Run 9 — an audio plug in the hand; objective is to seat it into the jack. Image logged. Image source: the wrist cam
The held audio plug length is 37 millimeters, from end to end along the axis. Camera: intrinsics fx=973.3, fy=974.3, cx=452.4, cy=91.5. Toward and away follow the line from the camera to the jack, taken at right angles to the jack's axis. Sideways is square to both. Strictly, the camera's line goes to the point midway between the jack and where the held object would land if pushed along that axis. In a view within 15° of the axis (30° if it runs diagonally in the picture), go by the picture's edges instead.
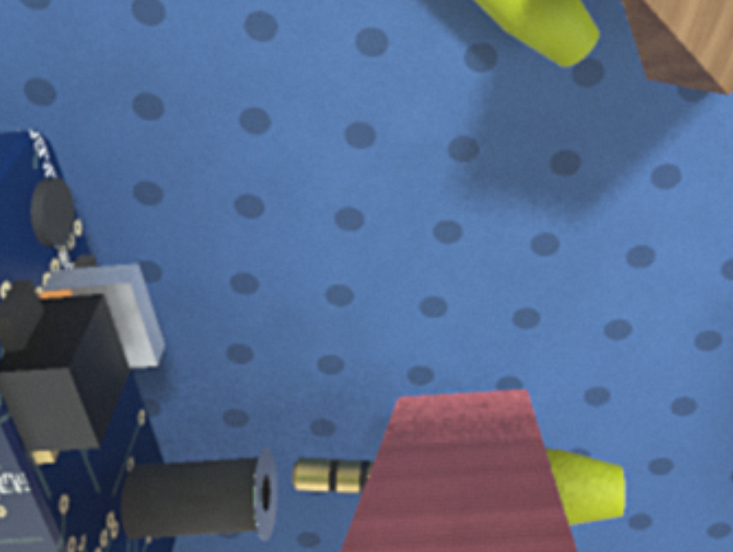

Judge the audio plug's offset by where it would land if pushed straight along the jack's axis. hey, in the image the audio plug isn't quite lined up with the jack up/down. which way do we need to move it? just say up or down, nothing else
down
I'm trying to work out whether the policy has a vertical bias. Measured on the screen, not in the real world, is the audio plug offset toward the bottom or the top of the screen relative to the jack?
Top
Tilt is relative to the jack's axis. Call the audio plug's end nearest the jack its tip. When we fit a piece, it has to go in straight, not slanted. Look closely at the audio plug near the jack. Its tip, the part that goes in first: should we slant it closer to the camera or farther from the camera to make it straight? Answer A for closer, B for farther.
B
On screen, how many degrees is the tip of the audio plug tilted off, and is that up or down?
6°, up
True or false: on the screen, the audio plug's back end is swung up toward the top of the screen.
False
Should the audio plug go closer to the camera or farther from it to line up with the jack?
Closer
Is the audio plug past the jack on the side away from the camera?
Yes
